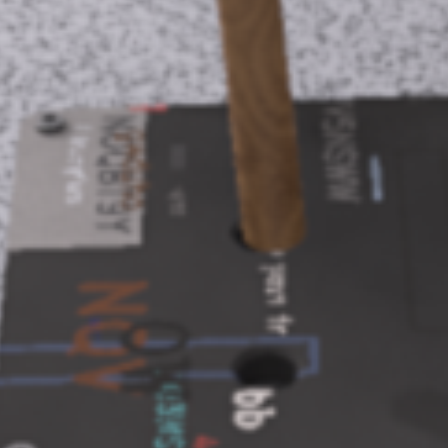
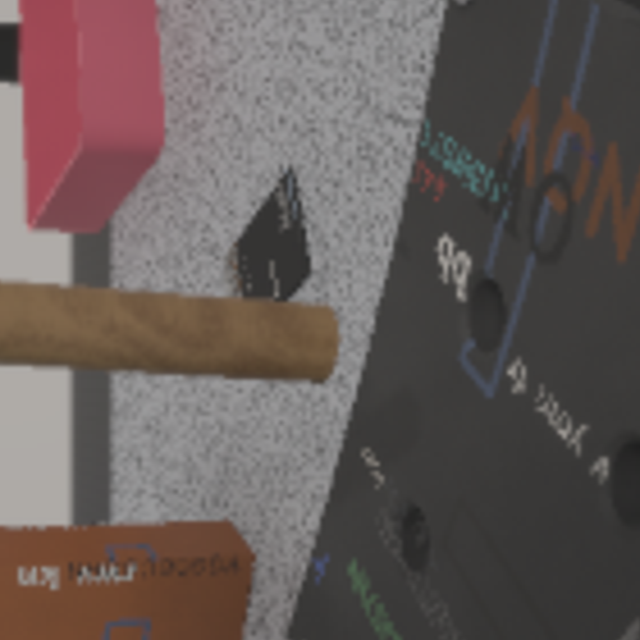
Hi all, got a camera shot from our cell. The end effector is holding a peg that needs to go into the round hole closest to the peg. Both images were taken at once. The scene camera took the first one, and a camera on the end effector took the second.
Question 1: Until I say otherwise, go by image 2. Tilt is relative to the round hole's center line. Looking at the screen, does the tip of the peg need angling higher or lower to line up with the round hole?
Higher

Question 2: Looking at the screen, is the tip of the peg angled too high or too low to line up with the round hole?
Too low

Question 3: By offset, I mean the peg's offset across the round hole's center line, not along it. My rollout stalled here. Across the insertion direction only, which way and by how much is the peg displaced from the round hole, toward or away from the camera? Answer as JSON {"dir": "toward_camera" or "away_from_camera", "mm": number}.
{"dir": "toward_camera", "mm": 1.9}

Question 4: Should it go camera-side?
No.

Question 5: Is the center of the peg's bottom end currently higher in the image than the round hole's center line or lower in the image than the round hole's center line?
lower

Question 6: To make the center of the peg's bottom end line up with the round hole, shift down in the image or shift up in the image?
up
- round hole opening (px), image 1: [267, 367]
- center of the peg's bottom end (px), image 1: [275, 233]
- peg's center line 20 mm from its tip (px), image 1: [263, 124]
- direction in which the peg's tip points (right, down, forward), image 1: [0.13, 0.81, 0.58]
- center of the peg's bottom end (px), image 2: [322, 343]
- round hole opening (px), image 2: [480, 315]
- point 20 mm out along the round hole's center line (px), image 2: [339, 315]
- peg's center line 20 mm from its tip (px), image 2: [161, 333]
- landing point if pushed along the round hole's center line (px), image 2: [488, 342]
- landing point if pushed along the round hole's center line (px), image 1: [280, 354]

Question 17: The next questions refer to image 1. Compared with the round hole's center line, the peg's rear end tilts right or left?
left

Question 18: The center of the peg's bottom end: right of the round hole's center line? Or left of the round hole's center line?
right

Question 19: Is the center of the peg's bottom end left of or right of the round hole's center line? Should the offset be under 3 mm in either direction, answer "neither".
neither
